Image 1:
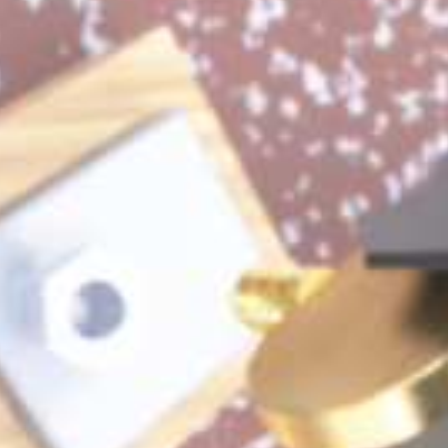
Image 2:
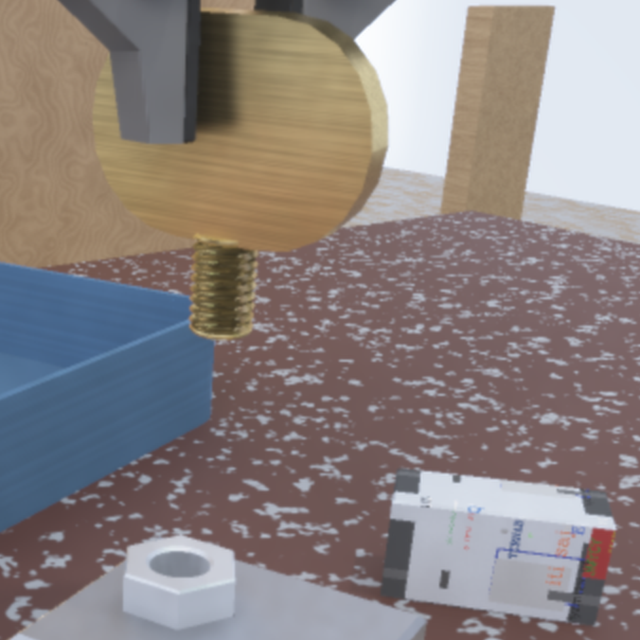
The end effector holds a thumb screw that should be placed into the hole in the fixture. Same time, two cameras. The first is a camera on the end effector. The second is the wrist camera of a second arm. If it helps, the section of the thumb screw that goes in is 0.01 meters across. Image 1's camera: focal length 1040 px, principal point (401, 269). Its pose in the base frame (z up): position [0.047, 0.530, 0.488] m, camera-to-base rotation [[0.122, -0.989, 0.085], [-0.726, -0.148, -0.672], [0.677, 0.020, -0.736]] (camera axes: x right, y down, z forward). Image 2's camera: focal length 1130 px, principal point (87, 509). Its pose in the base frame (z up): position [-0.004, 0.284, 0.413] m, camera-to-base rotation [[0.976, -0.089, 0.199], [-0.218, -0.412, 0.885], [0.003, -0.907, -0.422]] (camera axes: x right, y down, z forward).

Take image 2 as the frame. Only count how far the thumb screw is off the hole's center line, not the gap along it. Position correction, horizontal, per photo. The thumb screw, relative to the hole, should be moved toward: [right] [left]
Left
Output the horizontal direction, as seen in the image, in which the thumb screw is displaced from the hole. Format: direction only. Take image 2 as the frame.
right
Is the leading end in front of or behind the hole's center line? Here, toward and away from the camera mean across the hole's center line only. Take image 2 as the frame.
In front
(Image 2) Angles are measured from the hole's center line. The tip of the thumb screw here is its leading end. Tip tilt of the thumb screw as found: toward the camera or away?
As found, the tip is tilted 4° away from the camera.
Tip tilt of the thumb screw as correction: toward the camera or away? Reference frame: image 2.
As correction, the tip should be tilted 4° toward the camera.
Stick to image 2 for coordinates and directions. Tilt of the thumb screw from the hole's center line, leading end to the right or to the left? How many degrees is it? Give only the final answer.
0°
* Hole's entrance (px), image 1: (99, 310)
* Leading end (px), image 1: (255, 298)
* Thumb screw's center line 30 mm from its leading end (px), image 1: (409, 314)
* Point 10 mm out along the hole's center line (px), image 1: (127, 313)
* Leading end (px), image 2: (220, 330)
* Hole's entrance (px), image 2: (179, 561)
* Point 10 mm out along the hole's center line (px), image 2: (182, 508)
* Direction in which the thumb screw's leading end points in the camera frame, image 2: [0.00, 0.88, 0.48]
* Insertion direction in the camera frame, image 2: [0.00, 0.91, 0.42]
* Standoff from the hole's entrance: 41 mm
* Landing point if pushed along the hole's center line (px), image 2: (207, 566)
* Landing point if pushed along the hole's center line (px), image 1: (117, 288)
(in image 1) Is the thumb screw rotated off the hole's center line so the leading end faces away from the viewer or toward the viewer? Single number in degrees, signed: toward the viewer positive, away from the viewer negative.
4
